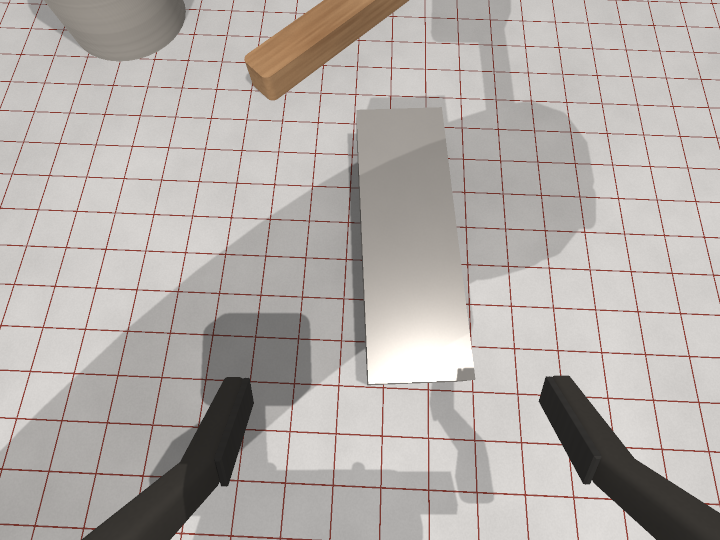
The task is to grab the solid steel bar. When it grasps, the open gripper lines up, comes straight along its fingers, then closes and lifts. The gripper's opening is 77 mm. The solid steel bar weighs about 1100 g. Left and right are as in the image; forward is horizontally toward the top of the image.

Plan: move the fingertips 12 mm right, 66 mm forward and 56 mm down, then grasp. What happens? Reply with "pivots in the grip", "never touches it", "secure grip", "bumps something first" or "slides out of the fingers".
secure grip

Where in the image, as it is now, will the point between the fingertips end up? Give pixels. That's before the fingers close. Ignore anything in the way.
(407, 238)

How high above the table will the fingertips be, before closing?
19 mm
